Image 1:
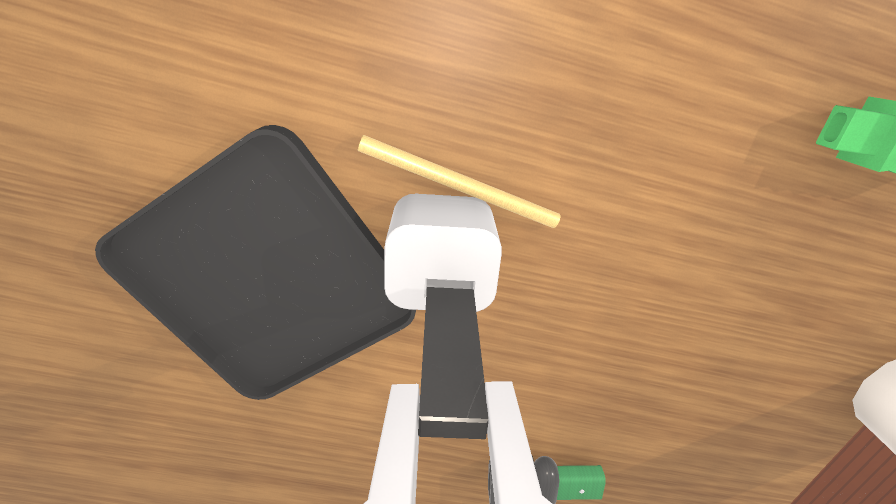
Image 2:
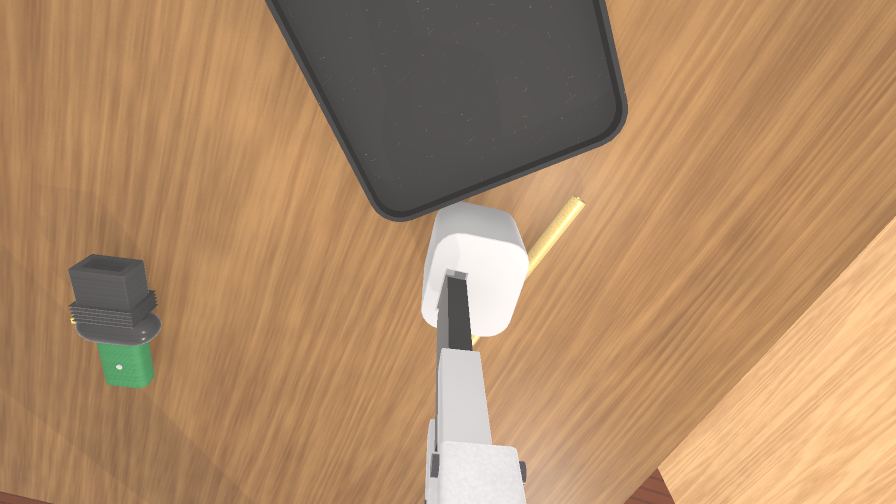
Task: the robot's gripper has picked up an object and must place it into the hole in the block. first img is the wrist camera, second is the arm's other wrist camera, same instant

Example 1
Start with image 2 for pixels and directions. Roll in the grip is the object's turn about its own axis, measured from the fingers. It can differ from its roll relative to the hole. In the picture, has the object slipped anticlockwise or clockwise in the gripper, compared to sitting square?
clockwise
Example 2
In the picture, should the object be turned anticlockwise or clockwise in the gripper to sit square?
anticlockwise
